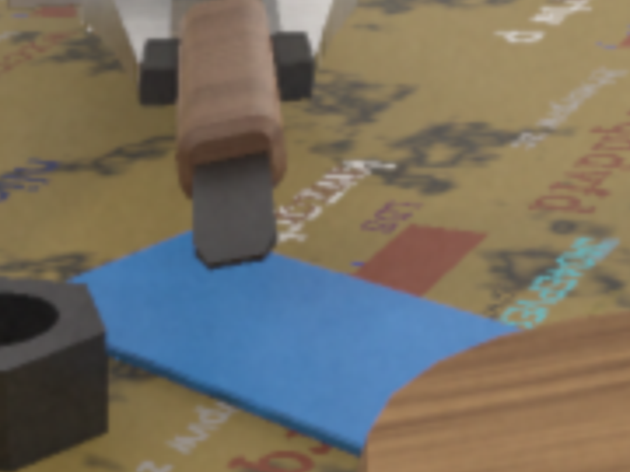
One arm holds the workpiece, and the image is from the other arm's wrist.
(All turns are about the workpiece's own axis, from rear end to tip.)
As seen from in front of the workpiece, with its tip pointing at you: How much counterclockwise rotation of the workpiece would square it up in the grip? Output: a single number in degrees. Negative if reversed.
-10

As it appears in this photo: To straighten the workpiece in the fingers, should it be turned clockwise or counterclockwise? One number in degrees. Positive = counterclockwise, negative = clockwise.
-10
